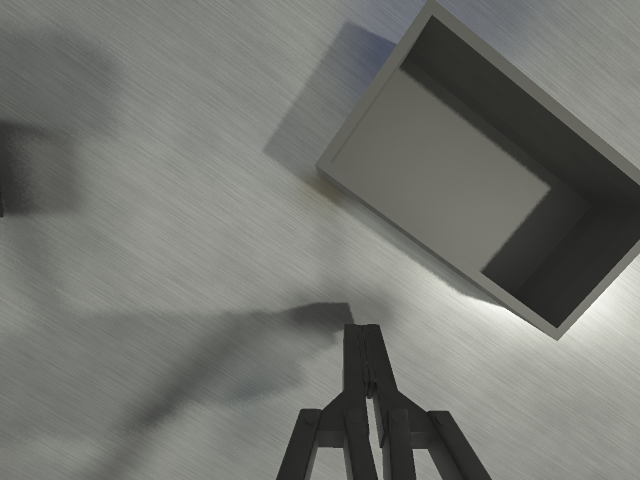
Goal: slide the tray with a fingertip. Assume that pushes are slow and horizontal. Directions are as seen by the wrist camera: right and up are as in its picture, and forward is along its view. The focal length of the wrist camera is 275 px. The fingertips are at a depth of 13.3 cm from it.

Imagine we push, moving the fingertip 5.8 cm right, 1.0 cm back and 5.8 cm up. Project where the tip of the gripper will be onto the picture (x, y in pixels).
[494, 212]

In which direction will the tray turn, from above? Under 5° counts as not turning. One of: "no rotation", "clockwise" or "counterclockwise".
counterclockwise
